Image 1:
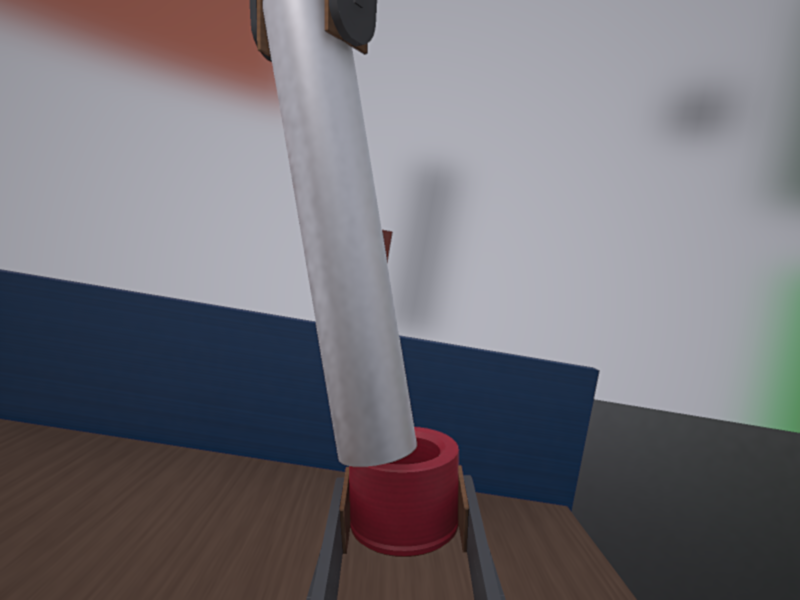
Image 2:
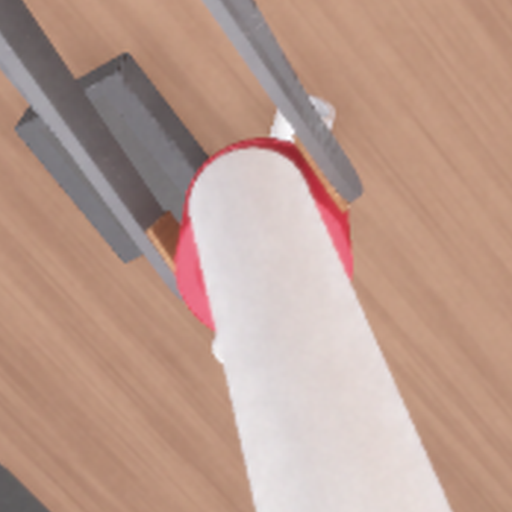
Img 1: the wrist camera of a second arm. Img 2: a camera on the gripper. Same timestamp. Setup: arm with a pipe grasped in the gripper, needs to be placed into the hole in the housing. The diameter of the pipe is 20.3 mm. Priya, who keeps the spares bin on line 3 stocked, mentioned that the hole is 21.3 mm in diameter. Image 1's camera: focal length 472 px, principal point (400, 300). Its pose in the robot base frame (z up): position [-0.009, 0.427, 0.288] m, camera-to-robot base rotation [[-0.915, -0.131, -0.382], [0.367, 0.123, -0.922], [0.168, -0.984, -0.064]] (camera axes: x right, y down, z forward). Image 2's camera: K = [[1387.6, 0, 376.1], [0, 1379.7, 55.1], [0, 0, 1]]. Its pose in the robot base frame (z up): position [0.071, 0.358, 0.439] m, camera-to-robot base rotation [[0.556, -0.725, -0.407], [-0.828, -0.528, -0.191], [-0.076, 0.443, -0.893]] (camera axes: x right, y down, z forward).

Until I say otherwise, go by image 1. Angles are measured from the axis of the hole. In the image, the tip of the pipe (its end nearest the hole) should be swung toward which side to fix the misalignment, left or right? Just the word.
left
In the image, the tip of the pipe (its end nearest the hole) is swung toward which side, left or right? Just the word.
right
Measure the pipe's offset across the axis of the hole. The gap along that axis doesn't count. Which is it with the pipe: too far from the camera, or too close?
Too close to the camera, 13 mm.
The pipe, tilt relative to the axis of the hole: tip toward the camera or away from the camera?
Toward
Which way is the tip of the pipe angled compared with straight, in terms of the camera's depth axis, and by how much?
Toward the camera, 4°
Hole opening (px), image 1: (403, 446)
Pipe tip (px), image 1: (377, 450)
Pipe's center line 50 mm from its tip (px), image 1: (346, 258)
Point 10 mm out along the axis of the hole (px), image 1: (402, 412)
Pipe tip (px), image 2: (249, 203)
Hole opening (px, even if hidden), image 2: (264, 268)
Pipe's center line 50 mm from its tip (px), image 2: (296, 345)
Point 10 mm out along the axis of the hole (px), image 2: (263, 295)
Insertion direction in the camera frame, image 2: [-0.06, -0.33, 0.94]
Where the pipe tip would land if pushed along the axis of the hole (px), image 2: (250, 192)
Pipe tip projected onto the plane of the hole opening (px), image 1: (378, 467)
